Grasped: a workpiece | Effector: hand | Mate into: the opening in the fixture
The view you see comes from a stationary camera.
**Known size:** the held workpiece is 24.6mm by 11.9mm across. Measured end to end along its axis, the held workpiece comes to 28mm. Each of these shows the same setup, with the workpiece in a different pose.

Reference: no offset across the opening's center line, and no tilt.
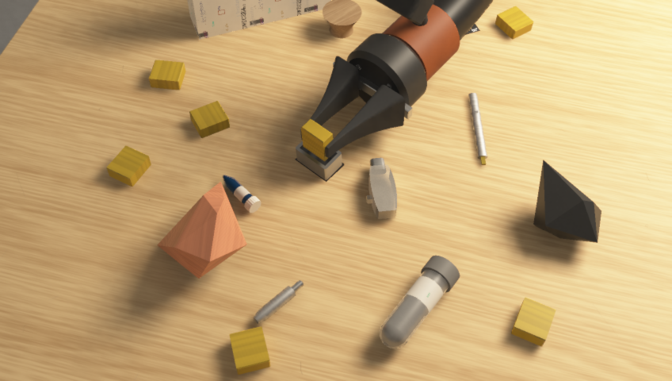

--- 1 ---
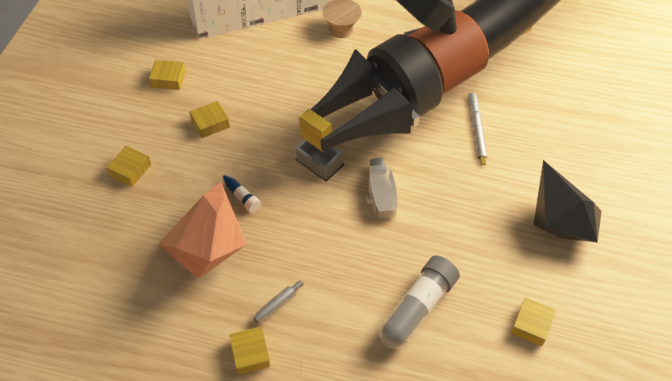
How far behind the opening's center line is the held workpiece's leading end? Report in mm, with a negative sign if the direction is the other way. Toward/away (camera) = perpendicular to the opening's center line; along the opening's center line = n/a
-0.8
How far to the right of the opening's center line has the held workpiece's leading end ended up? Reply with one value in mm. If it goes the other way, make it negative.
-0.7
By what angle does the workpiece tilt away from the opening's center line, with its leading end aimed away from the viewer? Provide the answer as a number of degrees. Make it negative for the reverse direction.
0
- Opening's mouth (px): (318,150)
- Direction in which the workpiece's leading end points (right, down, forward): [0.04, 0.52, 0.85]

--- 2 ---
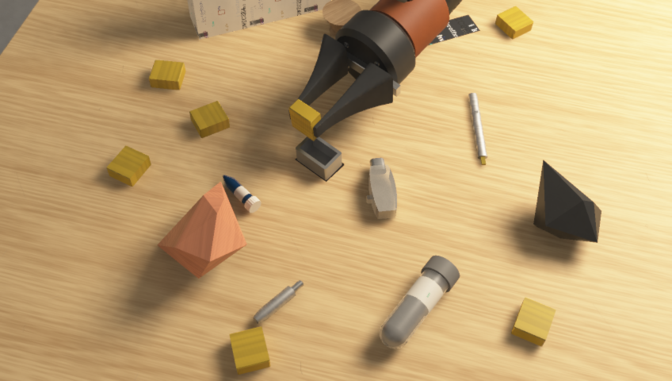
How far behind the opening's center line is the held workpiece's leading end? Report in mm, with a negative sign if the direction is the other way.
16.8
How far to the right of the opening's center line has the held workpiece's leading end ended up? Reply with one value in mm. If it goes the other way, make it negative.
-7.6
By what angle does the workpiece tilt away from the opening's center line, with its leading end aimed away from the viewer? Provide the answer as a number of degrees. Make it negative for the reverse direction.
2
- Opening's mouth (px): (318,150)
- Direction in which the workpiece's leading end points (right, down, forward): [0.07, 0.49, 0.87]

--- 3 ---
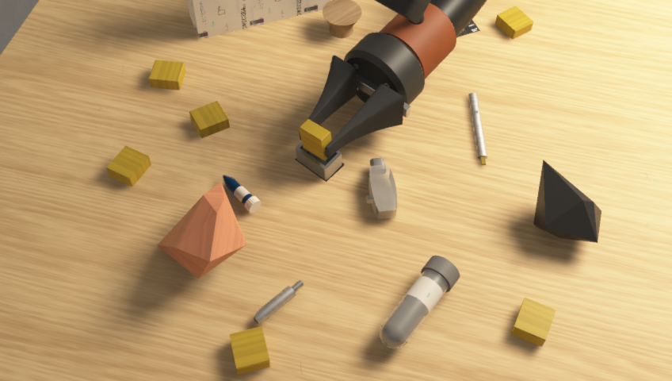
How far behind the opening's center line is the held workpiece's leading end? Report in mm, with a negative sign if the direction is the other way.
-0.5
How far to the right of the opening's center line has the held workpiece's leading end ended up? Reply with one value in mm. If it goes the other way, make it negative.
0.1
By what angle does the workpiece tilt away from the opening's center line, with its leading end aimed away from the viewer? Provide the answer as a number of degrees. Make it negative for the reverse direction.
-3
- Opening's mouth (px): (318,150)
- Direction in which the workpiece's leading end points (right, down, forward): [0.11, 0.56, 0.82]

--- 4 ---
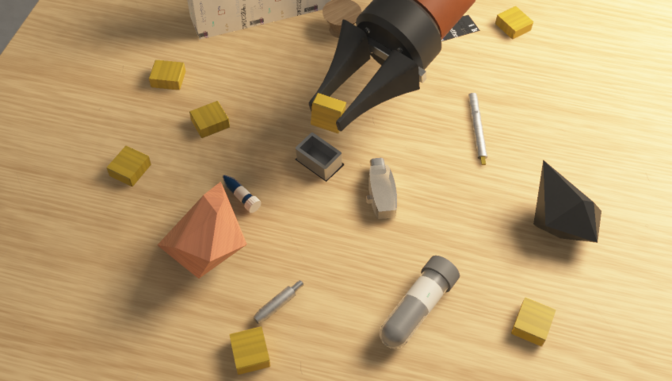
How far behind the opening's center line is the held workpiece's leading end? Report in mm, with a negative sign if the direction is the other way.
3.2
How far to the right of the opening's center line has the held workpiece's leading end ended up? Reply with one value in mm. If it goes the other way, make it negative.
8.7
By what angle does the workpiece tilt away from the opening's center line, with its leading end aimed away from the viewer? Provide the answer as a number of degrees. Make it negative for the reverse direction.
-1
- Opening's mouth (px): (318,150)
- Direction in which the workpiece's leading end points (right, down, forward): [-0.07, 0.55, 0.83]

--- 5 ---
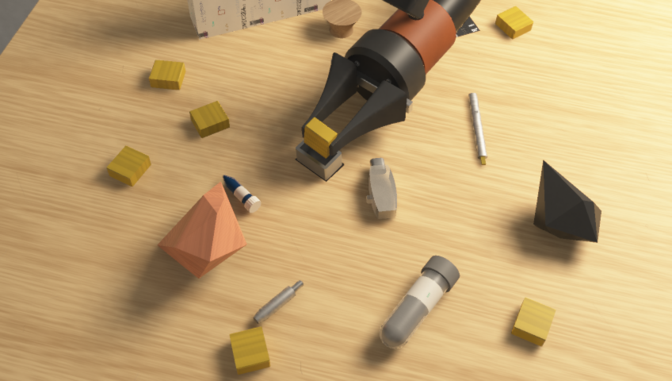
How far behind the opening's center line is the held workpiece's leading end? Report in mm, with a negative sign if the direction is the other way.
2.7
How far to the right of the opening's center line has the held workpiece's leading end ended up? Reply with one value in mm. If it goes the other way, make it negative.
0.8
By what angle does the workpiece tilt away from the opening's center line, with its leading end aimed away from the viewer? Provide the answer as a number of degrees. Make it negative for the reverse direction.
7
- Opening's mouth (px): (318,150)
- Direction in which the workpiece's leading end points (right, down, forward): [-0.07, 0.43, 0.90]

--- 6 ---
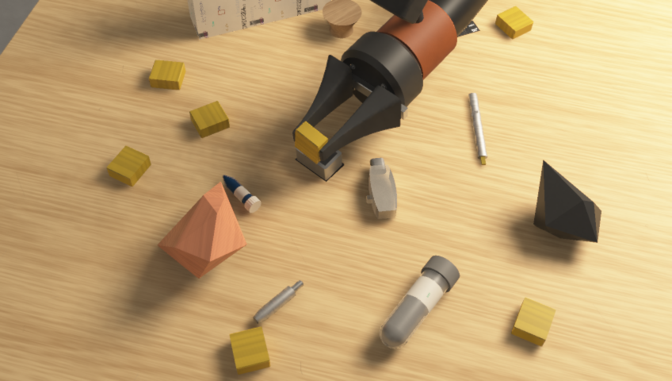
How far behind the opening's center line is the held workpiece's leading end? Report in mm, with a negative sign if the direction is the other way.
-8.5
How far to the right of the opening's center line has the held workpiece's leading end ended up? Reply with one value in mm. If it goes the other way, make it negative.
-6.9
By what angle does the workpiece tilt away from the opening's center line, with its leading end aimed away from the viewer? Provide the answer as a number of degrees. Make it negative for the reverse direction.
6
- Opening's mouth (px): (318,150)
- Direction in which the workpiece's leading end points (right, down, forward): [-0.06, 0.45, 0.89]

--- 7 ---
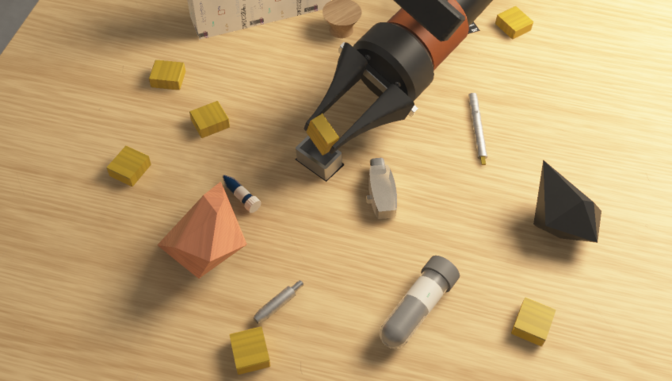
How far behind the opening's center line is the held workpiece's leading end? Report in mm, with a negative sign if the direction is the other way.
1.8
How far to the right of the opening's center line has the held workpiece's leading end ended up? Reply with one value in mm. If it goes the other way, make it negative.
2.0
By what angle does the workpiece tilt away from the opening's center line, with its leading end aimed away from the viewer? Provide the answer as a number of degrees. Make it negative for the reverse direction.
16
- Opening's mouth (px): (318,150)
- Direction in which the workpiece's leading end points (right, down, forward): [-0.16, 0.28, 0.95]
